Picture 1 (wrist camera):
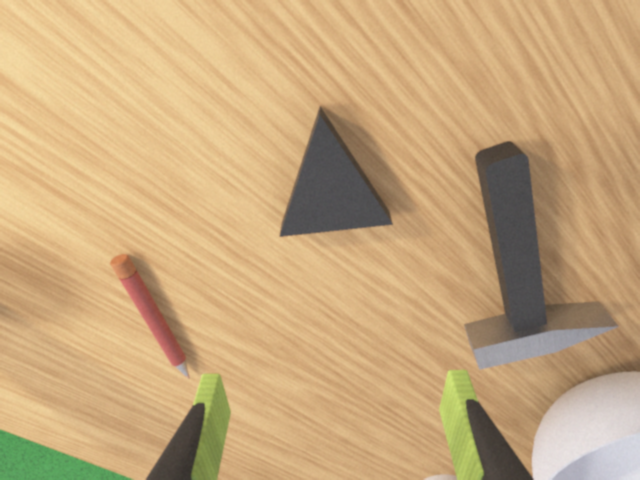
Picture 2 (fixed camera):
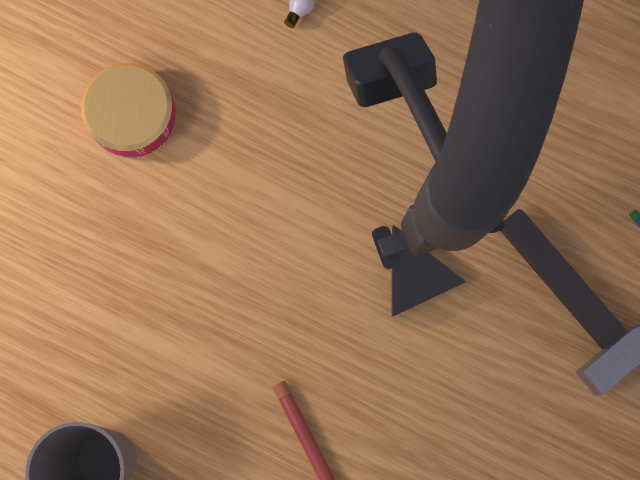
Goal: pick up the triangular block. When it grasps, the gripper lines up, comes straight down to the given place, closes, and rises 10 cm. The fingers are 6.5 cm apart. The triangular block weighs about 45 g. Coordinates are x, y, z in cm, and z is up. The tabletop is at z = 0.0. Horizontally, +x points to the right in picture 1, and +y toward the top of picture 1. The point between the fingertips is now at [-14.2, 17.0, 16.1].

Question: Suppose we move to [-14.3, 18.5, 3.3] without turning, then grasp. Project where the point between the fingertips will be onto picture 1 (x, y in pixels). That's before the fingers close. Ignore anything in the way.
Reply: [328, 166]

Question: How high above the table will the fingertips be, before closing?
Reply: 3.3 cm

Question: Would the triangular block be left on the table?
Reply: Yes

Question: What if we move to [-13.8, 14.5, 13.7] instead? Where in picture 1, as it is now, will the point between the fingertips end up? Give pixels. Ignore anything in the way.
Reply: [343, 375]

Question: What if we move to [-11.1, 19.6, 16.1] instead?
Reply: [454, 333]

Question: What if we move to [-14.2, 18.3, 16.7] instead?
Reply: [335, 381]

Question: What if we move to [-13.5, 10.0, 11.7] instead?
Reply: [344, 397]

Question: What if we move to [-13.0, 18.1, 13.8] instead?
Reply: [370, 310]

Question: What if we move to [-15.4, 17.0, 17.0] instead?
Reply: [292, 420]

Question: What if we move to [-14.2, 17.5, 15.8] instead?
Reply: [334, 372]

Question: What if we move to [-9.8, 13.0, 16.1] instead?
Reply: [455, 459]
